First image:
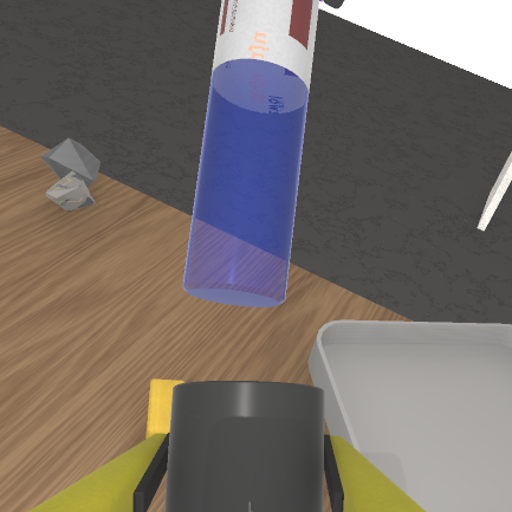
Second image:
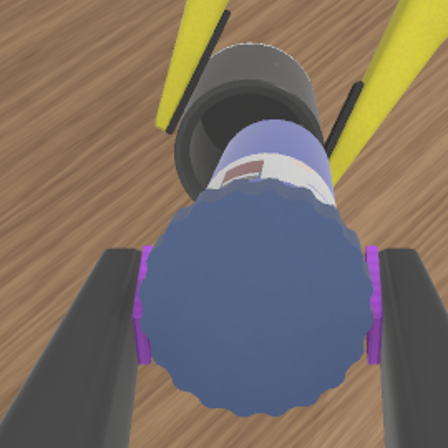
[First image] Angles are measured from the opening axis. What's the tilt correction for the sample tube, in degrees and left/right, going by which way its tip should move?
4° right
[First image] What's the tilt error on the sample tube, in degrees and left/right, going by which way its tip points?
4° left
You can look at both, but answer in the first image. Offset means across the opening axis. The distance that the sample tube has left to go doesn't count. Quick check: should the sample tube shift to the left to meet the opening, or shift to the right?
It should shift to the right.
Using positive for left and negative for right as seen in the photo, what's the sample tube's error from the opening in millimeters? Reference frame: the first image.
+4 mm
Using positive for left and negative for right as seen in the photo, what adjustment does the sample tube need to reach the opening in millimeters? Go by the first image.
-4 mm
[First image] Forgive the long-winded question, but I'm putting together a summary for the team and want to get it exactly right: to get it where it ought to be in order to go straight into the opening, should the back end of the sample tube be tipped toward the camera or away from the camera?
Away
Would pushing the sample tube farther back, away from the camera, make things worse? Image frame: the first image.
No
